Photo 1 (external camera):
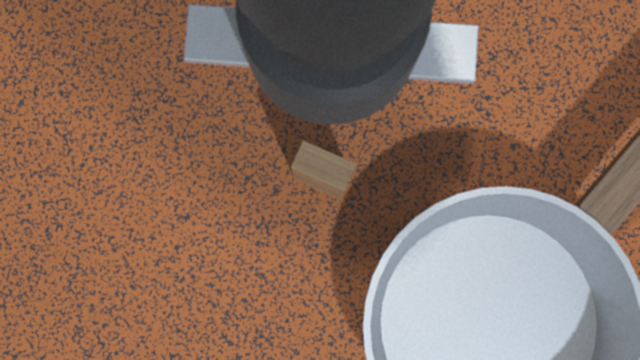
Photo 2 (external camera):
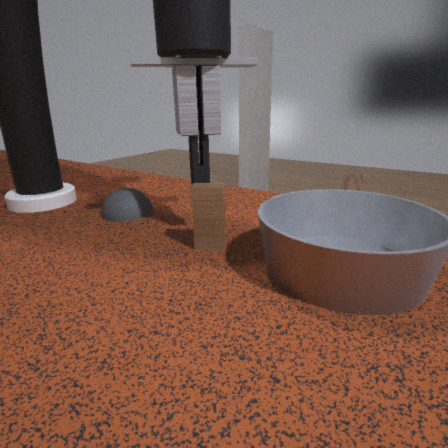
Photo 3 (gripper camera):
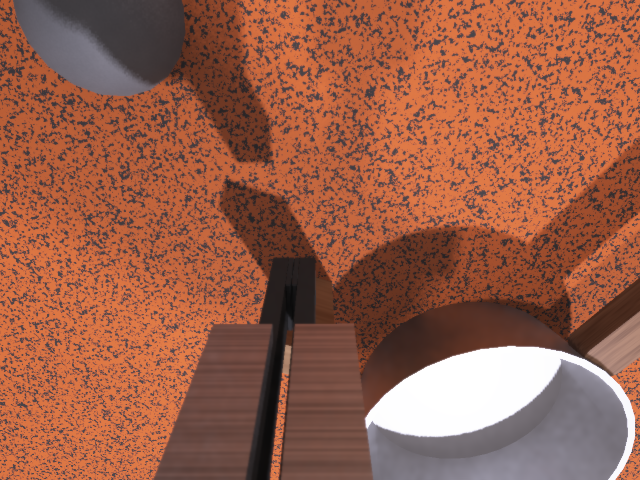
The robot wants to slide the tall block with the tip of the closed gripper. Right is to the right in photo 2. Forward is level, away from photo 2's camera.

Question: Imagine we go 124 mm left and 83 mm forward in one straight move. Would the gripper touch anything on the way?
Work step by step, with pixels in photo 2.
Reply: Path of the gripper's tip: (200, 184) to (108, 170)
Height above the table: 55 mm to 55 mm
Nothing is in the way.
Answer: No.
